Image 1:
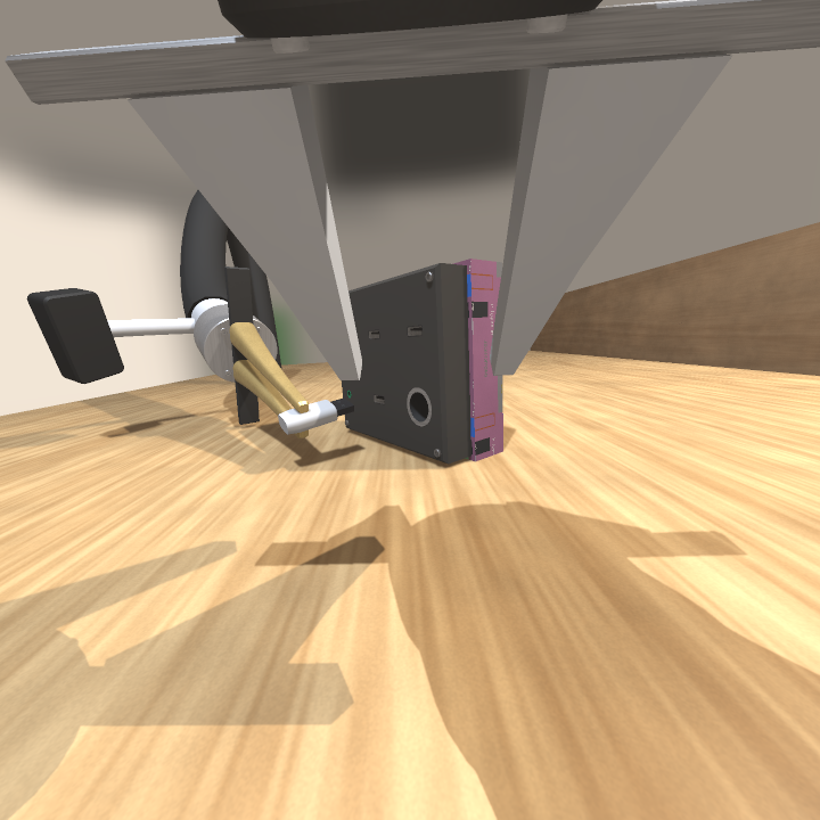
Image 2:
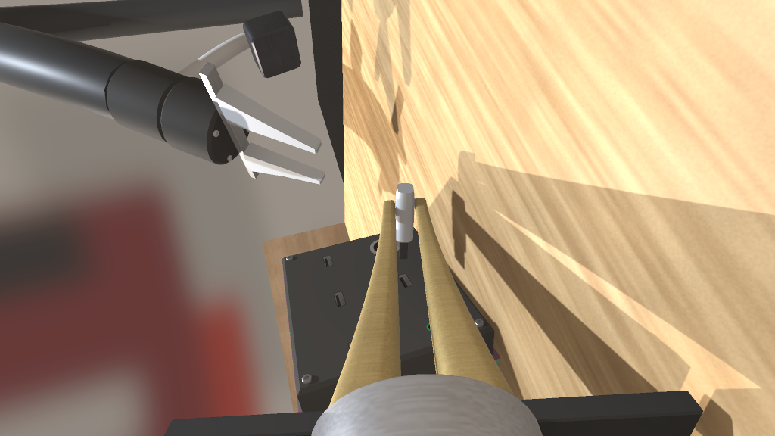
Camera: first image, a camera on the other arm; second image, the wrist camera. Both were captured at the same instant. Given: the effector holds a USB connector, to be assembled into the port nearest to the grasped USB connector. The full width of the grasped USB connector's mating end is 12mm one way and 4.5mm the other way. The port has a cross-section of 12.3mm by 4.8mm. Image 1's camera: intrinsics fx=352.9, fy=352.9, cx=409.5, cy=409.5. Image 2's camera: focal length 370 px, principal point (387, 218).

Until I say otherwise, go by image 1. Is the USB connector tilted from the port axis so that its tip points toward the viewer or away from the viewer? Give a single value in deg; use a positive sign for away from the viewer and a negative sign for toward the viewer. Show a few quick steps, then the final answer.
If it were straight, the USB connector would be seen about 64° from end-on
It's seen about 65° from end-on
Its tail end leans 65 - 64 = 1° away from the viewer, so its tip points toward the viewer
=> -1
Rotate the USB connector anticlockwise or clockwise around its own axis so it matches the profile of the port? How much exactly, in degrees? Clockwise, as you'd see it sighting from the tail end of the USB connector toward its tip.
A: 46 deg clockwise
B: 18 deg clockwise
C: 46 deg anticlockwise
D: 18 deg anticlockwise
D
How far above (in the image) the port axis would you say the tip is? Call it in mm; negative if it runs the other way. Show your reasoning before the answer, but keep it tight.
Tip at (349, 404), port at (379, 399)
Gap along the axis ≈ 20.8 mm
Pushed straight in, it lands at (378, 399)
Its miss has a component of 0.4 px toward the top of the picture
Scale that way ≈ 1.55 px/mm
Offset = 0.4 / 1.55 = 0.3 mm
=> 0.3
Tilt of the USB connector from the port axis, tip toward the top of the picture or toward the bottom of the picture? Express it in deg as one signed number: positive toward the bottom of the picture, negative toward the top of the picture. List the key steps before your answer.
Tip at (349, 404)
30 mm back along its center line: (302, 418)
If it were straight, that would be at (301, 412)
The difference has a component of 5.8 px toward the bottom of the picture
At about 1.77 px/mm, that's 5.8 / 1.77 = 3.3 mm
Its tail end leans asin(3.3 / 30) = 6° that way, so its tip points toward the top of the picture
=> -6
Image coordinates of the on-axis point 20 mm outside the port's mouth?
(351, 404)
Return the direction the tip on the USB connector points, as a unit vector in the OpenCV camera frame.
[0.78, -0.27, 0.56]
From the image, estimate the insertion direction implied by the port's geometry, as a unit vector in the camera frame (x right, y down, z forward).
[0.79, -0.17, 0.58]
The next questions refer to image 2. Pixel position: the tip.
(403, 253)
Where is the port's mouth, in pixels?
(405, 280)
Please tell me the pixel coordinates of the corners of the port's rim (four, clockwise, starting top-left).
(398, 275), (405, 273), (412, 285), (404, 287)
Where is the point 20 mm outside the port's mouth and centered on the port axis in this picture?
(402, 253)
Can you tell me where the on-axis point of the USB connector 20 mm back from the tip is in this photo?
(404, 223)
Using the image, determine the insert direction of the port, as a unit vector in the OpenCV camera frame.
[0.10, 0.87, 0.49]
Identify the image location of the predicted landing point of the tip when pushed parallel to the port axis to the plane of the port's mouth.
(405, 281)
